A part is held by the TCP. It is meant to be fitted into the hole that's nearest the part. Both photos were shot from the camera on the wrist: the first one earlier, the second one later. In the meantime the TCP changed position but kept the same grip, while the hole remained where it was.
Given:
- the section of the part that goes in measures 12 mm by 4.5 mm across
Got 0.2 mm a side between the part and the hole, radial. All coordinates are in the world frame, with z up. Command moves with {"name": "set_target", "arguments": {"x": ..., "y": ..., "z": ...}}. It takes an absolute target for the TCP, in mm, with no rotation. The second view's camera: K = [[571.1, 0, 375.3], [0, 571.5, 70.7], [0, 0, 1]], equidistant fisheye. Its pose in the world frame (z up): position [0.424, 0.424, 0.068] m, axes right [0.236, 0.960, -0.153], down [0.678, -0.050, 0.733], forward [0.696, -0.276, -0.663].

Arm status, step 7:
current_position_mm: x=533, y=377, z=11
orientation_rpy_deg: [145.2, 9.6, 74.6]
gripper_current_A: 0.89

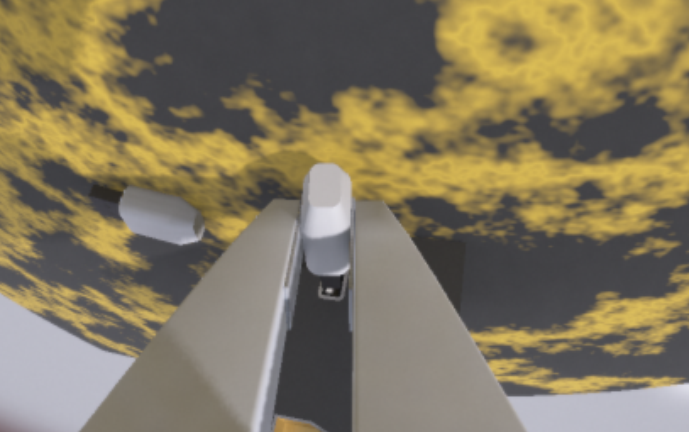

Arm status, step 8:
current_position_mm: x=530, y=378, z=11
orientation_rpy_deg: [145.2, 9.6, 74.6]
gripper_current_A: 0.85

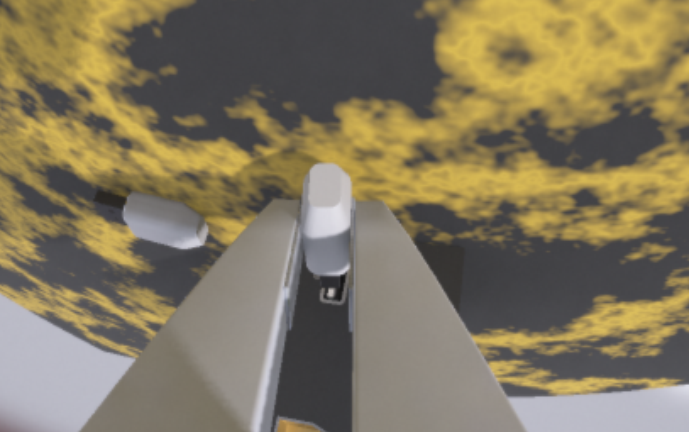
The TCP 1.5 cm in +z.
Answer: {"name": "set_target", "arguments": {"x": 530, "y": 378, "z": 26}}
